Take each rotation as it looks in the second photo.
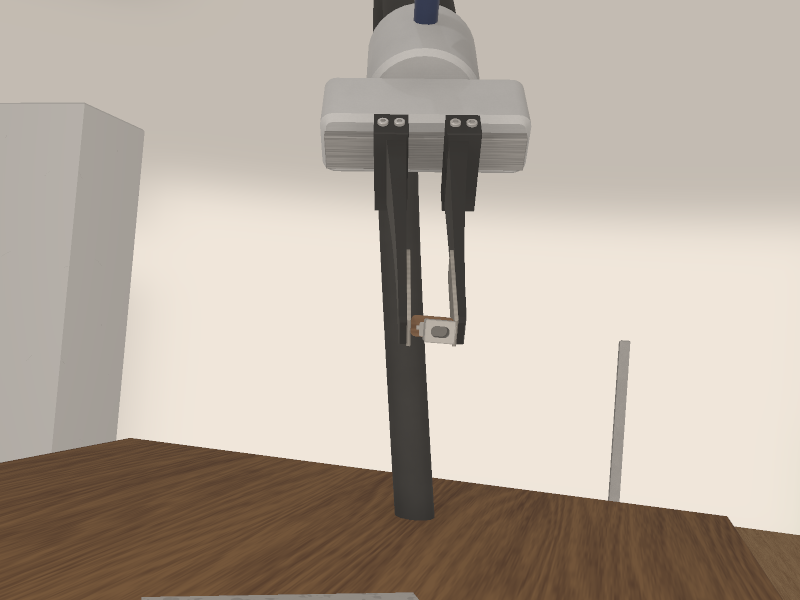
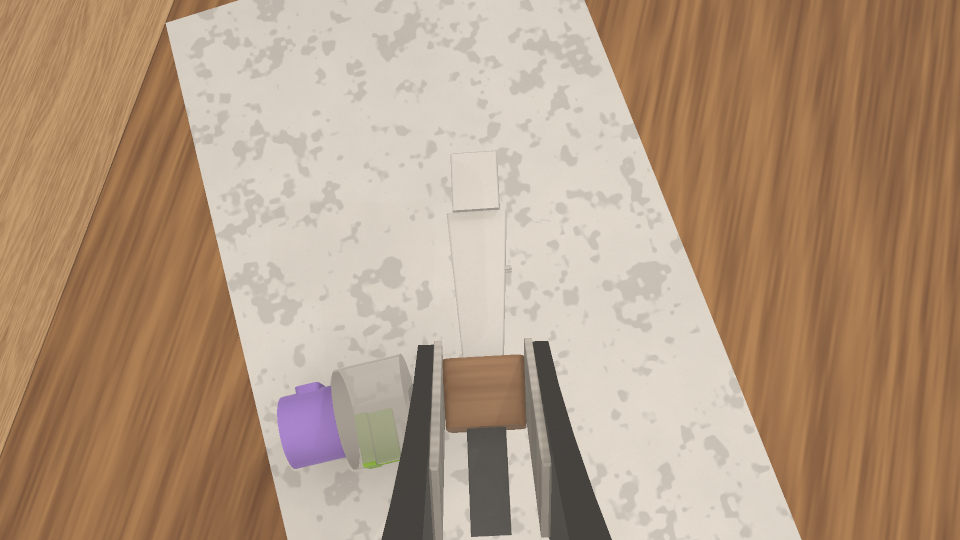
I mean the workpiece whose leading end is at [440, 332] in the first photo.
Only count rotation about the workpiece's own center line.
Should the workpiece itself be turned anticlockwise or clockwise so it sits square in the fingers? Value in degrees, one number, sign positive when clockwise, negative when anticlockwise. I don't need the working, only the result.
4
